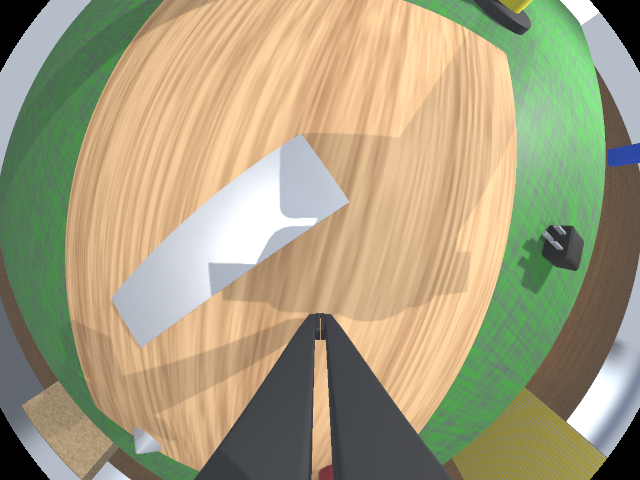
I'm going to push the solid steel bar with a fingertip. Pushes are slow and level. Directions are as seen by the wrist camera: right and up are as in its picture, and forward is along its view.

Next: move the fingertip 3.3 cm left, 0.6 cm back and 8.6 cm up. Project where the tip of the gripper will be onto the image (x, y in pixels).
(258, 155)

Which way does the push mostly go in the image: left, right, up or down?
up

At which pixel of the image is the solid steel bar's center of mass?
(198, 260)

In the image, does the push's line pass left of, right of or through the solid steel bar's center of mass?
Right of it

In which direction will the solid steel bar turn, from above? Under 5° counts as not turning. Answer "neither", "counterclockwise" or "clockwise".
counterclockwise
